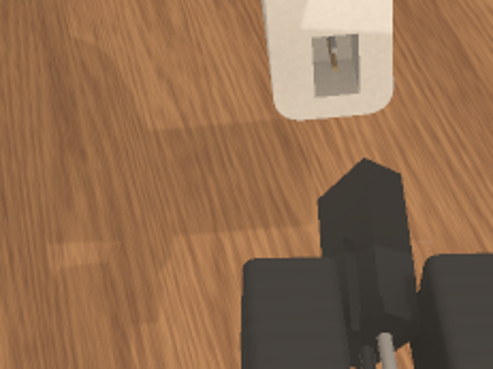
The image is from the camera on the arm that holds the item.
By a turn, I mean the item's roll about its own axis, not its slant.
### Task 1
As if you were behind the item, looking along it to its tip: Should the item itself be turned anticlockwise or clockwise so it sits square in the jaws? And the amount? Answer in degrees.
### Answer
anticlockwise, 31.6 degrees

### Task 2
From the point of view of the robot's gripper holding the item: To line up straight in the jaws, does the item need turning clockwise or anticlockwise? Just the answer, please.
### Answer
anticlockwise

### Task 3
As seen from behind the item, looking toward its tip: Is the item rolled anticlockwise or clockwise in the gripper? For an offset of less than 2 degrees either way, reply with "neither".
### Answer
clockwise
